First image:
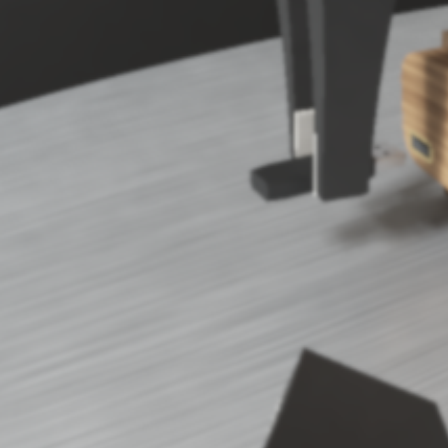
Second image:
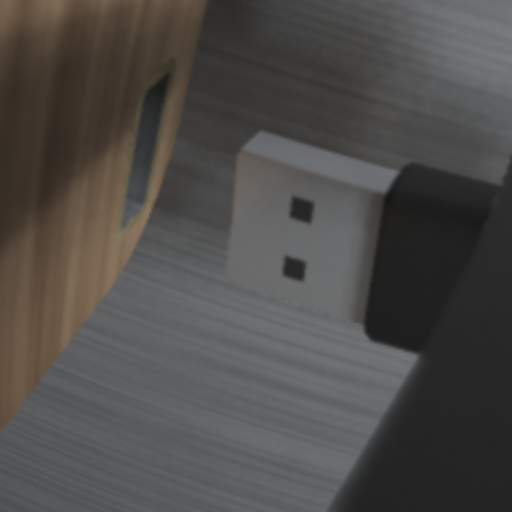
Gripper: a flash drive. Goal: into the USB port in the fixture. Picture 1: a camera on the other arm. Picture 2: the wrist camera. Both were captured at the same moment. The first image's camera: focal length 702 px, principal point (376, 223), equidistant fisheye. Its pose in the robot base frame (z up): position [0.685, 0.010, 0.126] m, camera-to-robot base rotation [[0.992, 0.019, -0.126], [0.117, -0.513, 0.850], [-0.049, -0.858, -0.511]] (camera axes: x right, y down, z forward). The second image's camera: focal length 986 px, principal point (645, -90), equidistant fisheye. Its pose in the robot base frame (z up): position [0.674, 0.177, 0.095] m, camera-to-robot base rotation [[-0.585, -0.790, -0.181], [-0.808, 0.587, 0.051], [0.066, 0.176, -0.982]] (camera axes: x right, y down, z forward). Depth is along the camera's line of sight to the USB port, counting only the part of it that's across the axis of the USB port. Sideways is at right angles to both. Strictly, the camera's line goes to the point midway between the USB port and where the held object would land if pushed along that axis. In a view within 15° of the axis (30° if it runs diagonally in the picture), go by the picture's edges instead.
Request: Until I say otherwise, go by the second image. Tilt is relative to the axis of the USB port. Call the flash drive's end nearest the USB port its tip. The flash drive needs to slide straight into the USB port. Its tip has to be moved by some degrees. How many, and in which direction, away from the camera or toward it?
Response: 8 degrees, toward the camera.
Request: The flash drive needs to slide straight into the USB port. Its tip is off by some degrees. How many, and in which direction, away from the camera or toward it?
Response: 8 degrees, away from the camera.
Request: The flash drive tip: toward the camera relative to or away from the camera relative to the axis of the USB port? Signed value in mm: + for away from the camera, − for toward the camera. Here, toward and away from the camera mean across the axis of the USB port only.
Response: 2.2
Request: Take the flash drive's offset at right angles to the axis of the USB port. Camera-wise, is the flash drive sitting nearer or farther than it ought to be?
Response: farther
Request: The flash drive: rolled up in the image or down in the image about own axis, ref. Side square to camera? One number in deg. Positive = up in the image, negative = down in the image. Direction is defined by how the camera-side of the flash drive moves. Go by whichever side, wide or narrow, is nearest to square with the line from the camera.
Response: -30
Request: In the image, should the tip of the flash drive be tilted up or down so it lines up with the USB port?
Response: up
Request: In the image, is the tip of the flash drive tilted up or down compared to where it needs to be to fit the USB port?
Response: down
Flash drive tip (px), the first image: (395, 153)
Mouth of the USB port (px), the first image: (420, 146)
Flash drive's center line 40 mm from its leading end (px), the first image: (287, 178)
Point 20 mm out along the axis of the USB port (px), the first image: (366, 160)
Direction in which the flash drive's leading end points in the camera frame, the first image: [0.83, -0.24, 0.50]
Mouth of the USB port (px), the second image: (143, 151)
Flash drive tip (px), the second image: (240, 206)
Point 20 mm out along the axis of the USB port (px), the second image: (382, 243)
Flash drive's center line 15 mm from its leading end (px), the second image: (421, 260)
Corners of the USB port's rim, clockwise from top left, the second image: (144, 92), (170, 68), (144, 203), (119, 232)
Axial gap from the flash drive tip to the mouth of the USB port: 8.4 mm
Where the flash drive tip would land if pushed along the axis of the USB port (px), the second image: (145, 167)
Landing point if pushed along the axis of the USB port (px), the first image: (417, 147)
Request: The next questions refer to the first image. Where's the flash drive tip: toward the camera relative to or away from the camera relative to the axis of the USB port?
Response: Away
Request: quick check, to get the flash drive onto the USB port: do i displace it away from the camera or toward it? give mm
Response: toward the camera, 2.5 mm
